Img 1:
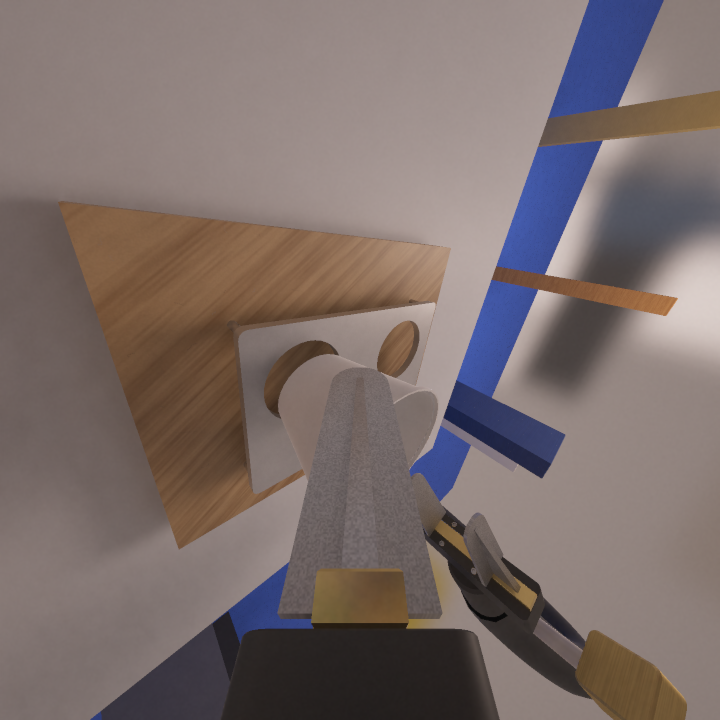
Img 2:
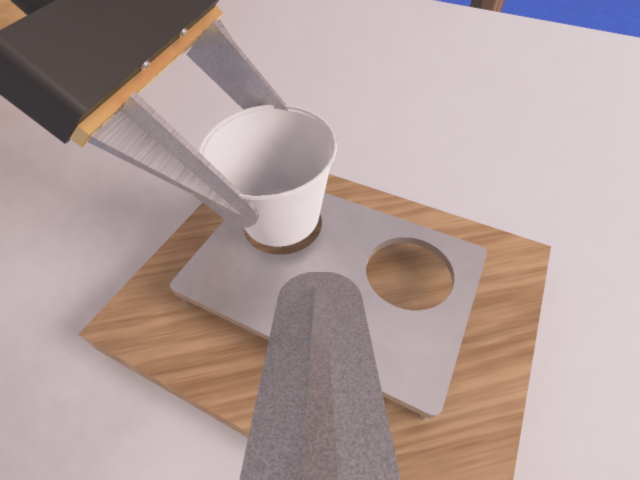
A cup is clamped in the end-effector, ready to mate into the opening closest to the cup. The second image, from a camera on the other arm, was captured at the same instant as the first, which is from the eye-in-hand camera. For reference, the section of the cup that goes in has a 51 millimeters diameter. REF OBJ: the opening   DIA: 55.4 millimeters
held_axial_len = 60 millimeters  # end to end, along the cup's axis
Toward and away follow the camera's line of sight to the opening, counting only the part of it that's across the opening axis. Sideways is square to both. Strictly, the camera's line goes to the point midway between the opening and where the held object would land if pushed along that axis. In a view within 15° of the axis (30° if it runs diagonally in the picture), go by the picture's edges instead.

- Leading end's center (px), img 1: (317, 391)
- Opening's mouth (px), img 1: (306, 381)
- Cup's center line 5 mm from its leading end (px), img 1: (322, 396)
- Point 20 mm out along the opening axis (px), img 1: (325, 397)
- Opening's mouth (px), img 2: (282, 222)
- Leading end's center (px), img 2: (281, 215)
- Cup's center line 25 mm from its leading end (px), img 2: (276, 189)
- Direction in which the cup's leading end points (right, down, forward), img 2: [0.05, 0.59, 0.81]
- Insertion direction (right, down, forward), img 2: [0.01, 0.62, 0.78]
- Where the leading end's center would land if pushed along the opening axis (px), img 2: (282, 225)
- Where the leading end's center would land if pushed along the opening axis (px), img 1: (308, 384)
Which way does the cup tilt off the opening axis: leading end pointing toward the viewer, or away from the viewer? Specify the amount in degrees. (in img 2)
2° away
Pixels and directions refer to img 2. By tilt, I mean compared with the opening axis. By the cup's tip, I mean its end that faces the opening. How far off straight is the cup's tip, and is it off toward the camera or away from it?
2°, away from the camera
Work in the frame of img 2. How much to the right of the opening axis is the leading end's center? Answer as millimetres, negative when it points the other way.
0
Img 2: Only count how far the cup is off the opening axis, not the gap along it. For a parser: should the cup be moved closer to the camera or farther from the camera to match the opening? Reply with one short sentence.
It should be moved farther from the camera.
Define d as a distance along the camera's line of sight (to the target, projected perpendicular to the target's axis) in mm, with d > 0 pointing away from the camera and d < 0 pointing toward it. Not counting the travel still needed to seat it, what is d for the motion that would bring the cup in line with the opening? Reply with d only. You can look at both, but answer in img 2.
2
